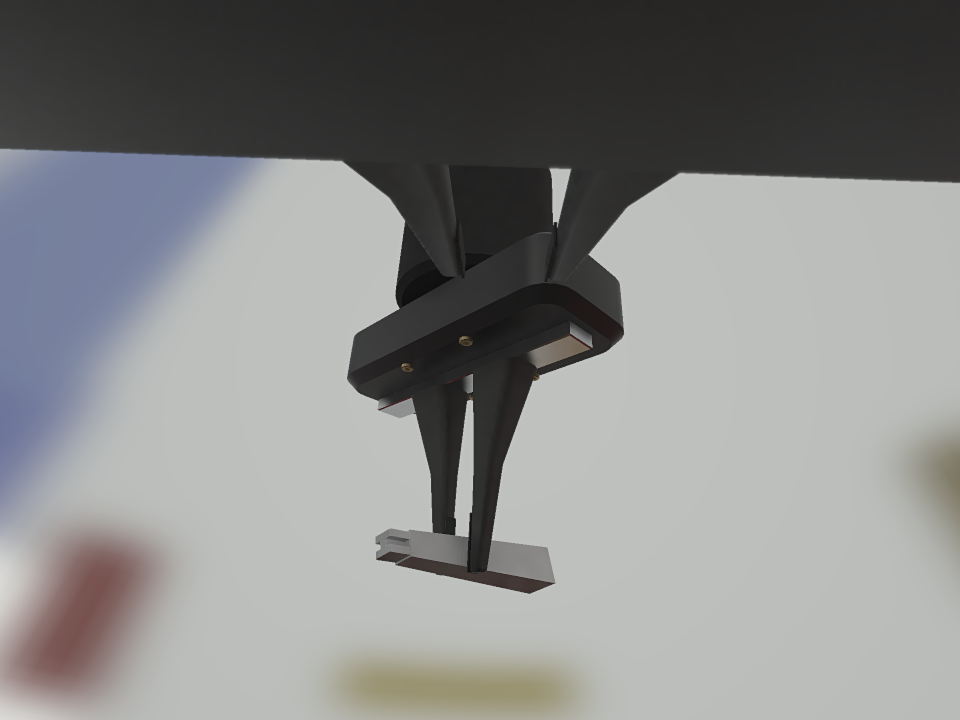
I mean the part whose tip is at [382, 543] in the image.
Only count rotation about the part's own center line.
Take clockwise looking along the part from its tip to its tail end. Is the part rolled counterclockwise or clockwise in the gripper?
Counterclockwise
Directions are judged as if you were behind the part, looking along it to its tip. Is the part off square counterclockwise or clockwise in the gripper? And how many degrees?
Clockwise, 15 deg
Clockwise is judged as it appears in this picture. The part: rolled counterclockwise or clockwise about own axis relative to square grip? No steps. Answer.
Counterclockwise
